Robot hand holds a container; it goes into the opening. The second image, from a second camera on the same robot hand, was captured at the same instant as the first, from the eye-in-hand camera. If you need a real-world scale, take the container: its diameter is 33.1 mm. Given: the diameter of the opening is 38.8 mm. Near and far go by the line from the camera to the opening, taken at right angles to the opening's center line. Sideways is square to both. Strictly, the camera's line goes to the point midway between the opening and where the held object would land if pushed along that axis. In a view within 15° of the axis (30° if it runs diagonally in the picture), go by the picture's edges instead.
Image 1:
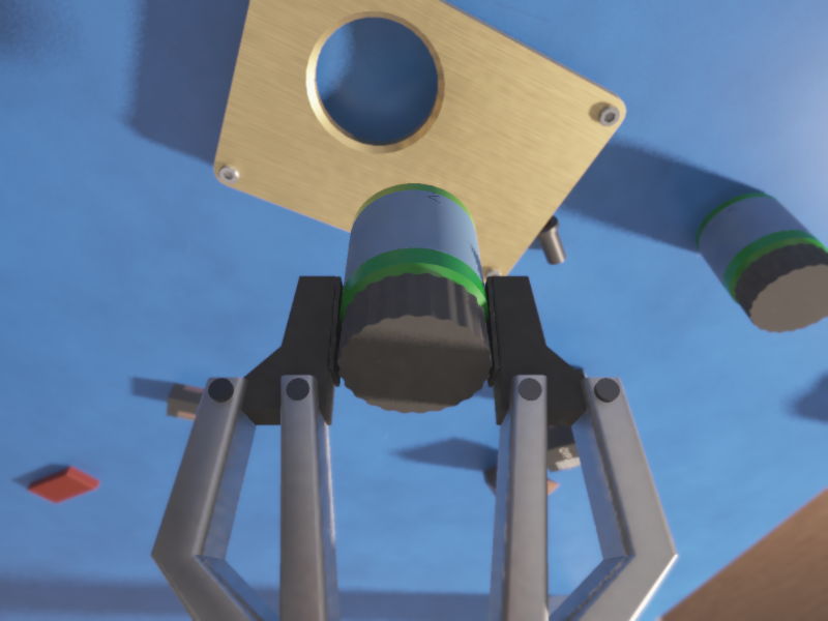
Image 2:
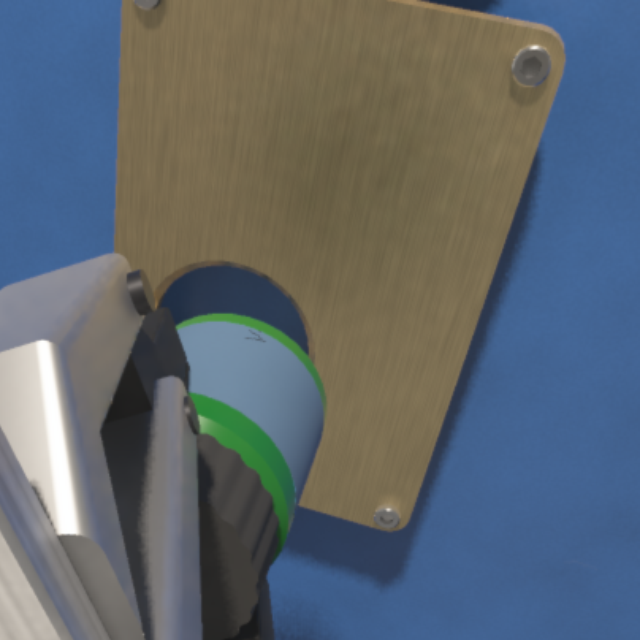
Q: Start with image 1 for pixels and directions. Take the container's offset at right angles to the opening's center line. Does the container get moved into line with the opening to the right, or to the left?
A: left
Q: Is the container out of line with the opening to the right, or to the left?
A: right
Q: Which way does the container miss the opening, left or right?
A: right
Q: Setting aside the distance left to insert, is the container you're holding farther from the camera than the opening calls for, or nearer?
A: Farther
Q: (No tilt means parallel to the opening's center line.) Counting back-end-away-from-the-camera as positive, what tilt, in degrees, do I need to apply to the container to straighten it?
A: -2 degrees
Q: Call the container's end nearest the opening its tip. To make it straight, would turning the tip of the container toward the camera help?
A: No
